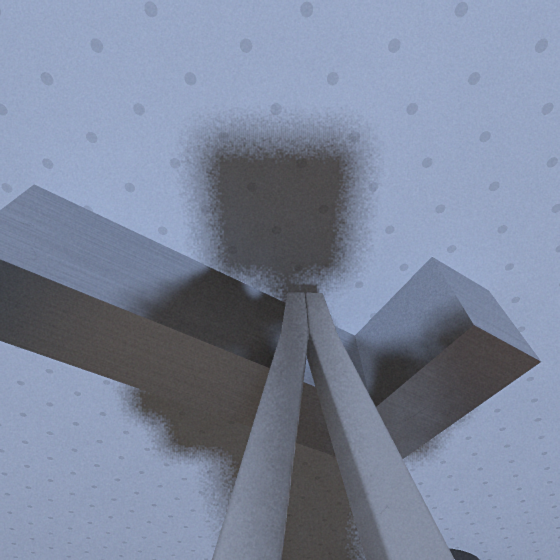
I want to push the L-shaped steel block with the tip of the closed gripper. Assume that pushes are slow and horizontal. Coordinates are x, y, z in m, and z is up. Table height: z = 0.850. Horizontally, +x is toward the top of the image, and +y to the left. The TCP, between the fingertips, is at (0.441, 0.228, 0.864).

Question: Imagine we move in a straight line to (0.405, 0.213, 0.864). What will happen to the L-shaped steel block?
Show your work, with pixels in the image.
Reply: The push goes from (304, 306) to (342, 387).
In the image, it goes mostly down.
The center of mass is at (275, 346).
The push's line passes right of the center of mass.
Pushing down, right of the center of mass, turns it clockwise.
Answer: It slides, and turns clockwise by about 10° (seen from above).

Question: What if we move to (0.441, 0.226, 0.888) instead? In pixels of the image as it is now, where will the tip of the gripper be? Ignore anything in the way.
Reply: (315, 368)

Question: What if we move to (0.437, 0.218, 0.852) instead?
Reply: (331, 293)
